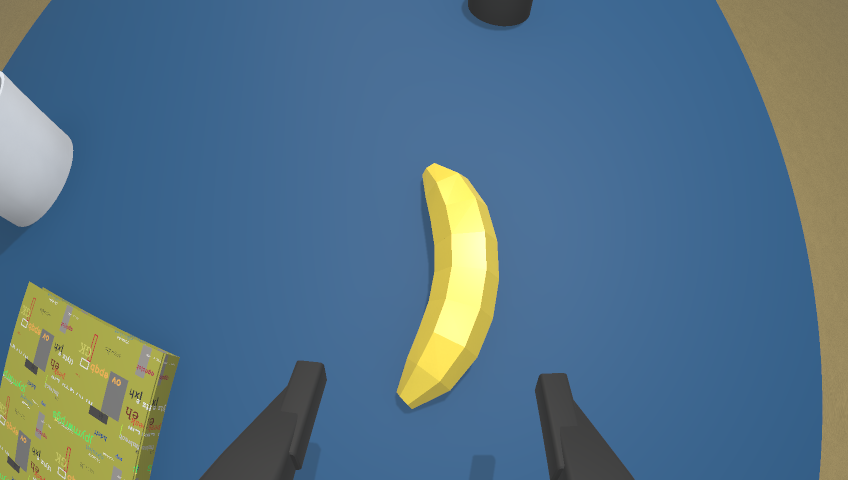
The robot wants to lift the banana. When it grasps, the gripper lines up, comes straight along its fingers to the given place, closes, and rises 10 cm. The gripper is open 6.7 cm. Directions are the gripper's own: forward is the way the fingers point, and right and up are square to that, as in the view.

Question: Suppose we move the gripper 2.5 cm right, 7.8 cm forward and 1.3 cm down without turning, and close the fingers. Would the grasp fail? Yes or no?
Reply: No

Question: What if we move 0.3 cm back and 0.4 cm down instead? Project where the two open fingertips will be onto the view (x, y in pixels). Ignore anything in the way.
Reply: (325, 387) and (535, 398)

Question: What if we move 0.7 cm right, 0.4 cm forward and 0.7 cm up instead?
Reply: (346, 347) and (558, 355)

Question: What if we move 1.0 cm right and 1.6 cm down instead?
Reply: (359, 405) and (553, 412)

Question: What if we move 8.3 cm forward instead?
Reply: (367, 243) and (507, 250)

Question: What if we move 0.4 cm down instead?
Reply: (327, 379) and (534, 389)

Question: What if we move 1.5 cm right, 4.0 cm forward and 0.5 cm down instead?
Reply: (388, 310) and (555, 317)

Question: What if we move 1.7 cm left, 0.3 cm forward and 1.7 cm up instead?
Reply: (268, 320) and (488, 335)
